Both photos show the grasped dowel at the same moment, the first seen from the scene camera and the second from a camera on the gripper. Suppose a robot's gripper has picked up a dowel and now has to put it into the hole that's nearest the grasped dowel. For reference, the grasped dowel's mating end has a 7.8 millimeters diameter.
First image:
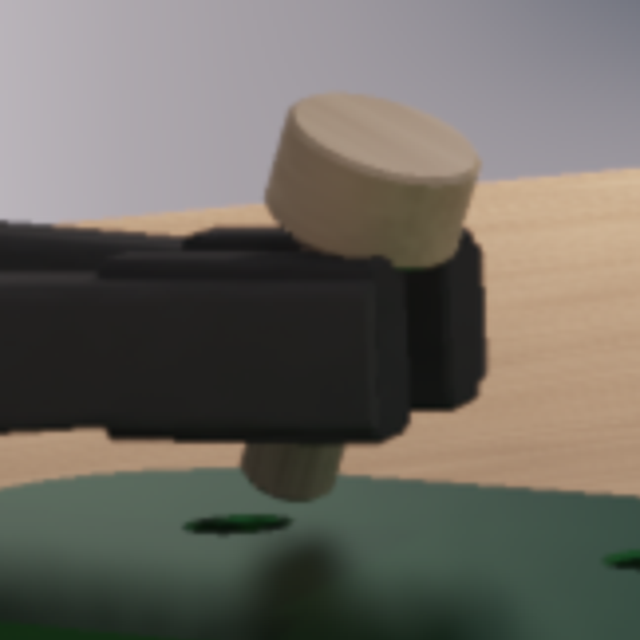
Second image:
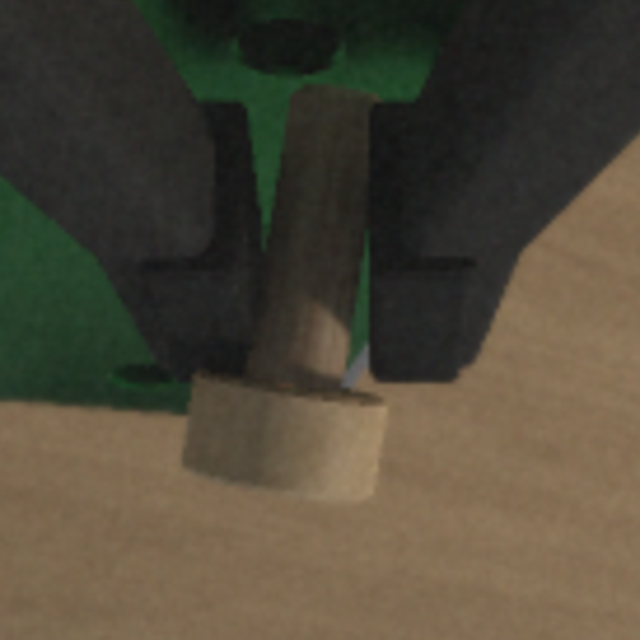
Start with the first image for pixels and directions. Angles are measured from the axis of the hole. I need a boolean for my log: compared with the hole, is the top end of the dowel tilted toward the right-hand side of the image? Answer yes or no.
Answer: yes
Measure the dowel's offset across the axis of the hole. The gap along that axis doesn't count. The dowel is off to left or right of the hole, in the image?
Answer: Right
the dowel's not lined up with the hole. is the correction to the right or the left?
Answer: to the left
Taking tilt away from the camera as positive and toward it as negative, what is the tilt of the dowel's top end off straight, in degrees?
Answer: -18°
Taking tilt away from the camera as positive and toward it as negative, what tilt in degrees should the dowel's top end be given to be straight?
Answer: +18°
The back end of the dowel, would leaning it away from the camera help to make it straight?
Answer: Yes
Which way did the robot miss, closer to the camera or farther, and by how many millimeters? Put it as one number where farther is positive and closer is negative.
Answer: +2.9 mm
